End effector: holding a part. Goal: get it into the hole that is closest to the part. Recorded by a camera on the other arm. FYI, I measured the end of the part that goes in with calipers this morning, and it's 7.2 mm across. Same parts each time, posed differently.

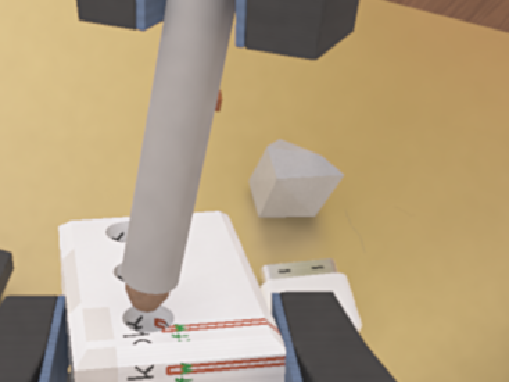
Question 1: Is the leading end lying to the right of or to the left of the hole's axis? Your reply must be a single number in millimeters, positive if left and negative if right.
0.5
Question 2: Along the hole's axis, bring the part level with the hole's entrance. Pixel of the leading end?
(144, 308)

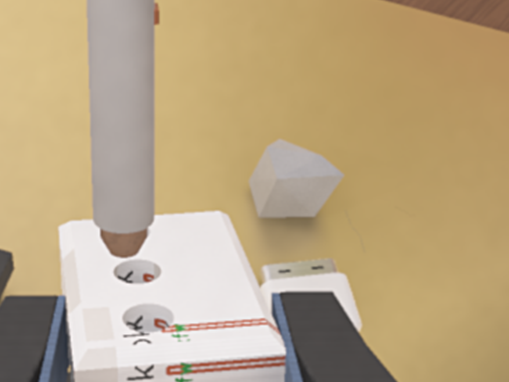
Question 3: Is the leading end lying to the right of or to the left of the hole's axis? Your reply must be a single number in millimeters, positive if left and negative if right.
3.5
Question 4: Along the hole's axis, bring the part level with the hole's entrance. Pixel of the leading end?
(125, 316)
